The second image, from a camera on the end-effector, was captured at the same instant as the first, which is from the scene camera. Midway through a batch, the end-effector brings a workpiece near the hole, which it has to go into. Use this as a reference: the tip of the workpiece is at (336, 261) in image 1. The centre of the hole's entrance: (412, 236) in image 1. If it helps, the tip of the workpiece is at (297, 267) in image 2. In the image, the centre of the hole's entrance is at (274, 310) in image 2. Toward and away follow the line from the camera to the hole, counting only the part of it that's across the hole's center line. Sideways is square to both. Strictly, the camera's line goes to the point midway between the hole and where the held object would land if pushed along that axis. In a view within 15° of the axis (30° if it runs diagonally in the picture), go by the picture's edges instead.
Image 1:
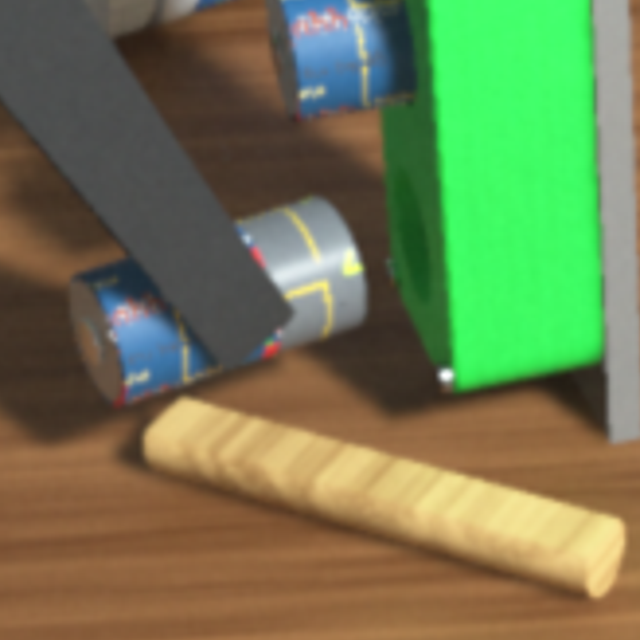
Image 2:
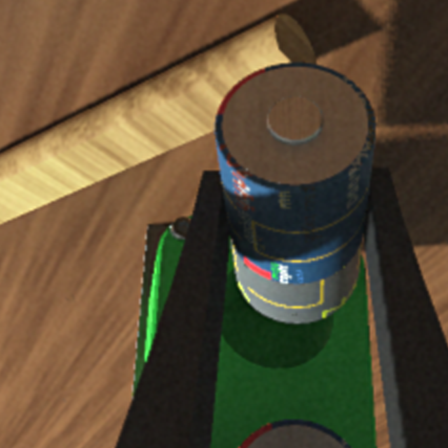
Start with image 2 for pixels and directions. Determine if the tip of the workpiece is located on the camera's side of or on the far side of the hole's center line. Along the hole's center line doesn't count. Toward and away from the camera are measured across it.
far side

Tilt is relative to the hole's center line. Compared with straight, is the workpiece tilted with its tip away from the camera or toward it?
It's tilted with its tip away from the camera.

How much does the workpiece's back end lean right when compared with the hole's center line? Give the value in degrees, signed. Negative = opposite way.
-11.6

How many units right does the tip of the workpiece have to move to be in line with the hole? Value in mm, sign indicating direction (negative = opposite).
-0.4

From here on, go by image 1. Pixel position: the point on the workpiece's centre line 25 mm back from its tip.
(217, 300)

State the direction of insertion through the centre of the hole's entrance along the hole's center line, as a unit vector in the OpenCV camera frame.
[0.95, -0.19, 0.24]

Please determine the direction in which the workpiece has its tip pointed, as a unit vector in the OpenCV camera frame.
[0.86, -0.30, 0.41]

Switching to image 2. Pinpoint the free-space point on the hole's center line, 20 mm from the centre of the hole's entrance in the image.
(293, 270)

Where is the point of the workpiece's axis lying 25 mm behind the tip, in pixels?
(296, 204)

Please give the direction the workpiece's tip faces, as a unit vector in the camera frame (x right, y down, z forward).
[0.03, 0.51, 0.86]

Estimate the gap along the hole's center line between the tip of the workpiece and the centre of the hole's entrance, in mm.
15.0

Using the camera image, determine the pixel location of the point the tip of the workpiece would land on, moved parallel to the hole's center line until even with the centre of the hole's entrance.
(283, 297)

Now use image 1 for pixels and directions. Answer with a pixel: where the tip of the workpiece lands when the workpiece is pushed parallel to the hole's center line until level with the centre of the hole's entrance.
(411, 247)

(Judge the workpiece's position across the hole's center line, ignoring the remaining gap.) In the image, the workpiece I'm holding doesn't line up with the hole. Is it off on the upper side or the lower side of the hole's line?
lower

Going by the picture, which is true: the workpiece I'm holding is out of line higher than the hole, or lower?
lower

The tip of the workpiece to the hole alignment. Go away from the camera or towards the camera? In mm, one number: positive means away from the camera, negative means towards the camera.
-3.5
